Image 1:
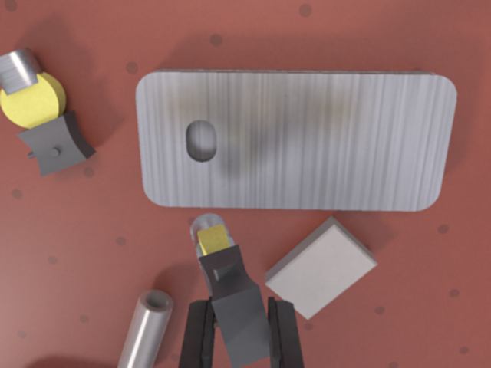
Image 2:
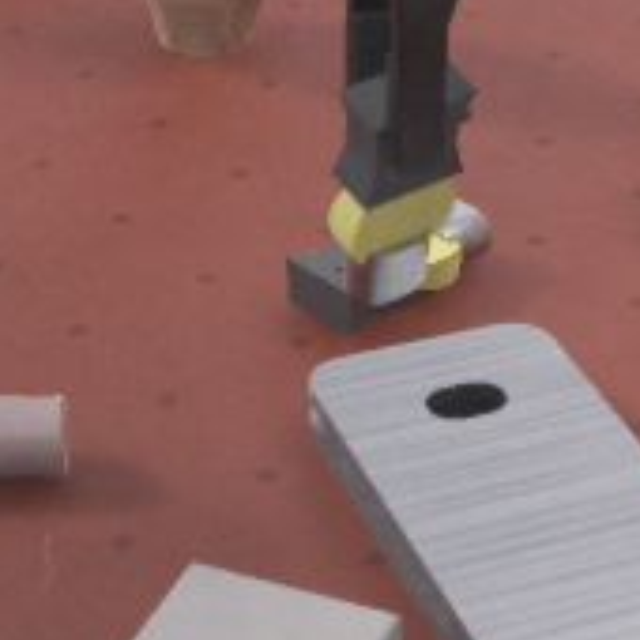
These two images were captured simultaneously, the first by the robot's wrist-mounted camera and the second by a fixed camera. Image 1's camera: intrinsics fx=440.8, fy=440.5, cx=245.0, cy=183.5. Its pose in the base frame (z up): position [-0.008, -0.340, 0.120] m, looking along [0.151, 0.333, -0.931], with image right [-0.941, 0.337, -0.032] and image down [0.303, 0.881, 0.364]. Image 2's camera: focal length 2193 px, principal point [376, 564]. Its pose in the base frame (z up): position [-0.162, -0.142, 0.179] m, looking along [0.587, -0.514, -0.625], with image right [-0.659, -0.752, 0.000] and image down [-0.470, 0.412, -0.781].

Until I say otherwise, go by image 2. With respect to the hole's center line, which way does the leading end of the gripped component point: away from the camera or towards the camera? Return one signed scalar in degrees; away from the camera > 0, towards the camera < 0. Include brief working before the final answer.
If it were straight, the gripped component would be seen about 59° from end-on
It's seen about 43° from end-on
Its back end leans 59 - 43 = 16° towards the camera, so its leading end points away from the camera
Answer: +16
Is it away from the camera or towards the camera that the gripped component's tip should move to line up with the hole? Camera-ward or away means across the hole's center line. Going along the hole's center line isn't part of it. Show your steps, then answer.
Image 2: leading end at [383, 278], hole at [466, 400]
Image 1: leading end at [209, 235], hole at [201, 141]
Let g be the gap along the axis, d the offset away from image 2's camera, and s the offset to the right in image 2
s ≈ -11.2 mm
In image 2 it looks 15.2 mm out along the axis: 0.83 g + 0.56 d + 0.01 s = 15.2
In image 1 it looks 10.2 mm across the axis (right is positive): -1.0 d - 0.04 s = 10.2
Solving: g = 25.0 mm, d = -9.8 mm
Answer: away
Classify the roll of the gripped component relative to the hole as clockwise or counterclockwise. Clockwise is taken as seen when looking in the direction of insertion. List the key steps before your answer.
Across its leading end, its midline runs from [348, 292] to [417, 263]
Matched to the hole, that would run from [344, 286] to [422, 269]
So it's rolled about 13° counterclockwise
Answer: counterclockwise
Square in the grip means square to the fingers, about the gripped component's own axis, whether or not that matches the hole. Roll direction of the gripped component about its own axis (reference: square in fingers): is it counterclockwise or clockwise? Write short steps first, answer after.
Across its leading end, its midline runs from [348, 292] to [417, 263]
Square in the fingers, that would run from [344, 286] to [421, 269]
So it's rolled about 13° counterclockwise
Answer: counterclockwise
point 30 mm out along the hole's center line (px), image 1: [182, 182]
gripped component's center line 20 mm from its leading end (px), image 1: [229, 287]
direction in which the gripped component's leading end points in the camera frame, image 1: [-0.25, -0.37, 0.90]
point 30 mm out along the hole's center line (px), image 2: [472, 207]
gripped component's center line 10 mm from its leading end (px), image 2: [390, 222]
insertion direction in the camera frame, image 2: [0.00, 0.78, 0.62]
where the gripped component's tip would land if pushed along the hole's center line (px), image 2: [382, 440]
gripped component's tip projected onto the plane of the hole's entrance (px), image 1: [219, 191]
